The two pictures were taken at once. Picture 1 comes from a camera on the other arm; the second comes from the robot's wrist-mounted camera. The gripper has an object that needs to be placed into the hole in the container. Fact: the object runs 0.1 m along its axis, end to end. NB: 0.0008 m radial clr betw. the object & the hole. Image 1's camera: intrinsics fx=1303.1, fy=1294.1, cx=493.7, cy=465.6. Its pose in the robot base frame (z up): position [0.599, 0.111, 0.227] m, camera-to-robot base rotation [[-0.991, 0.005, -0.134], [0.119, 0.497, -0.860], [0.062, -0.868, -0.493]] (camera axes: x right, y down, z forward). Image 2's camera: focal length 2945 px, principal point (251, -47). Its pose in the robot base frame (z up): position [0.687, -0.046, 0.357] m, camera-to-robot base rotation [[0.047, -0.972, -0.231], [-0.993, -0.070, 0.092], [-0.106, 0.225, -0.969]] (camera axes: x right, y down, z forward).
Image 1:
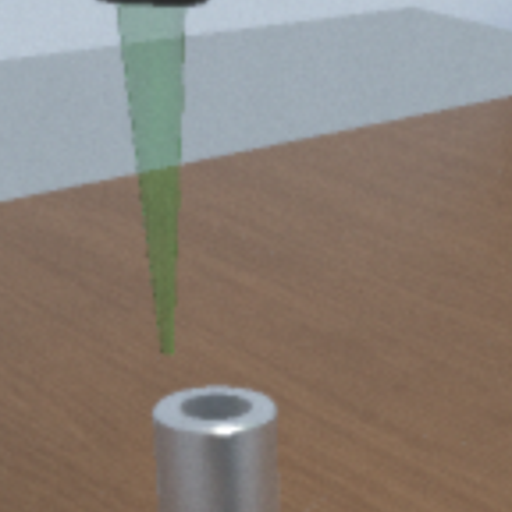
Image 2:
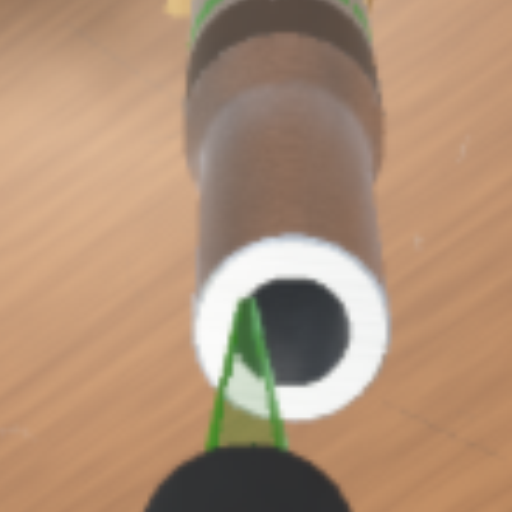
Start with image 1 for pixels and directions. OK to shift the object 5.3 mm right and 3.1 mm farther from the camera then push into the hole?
Yes. It's already straight, so go ahead.
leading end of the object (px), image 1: (167, 353)
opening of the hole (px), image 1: (215, 406)
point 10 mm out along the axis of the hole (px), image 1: (213, 327)
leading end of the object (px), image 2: (245, 303)
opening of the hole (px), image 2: (291, 331)
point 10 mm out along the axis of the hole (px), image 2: (294, 383)
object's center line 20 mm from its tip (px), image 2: (246, 415)
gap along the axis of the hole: 7.9 mm
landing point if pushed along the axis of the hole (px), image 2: (245, 265)
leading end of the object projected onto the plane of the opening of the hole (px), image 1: (170, 417)
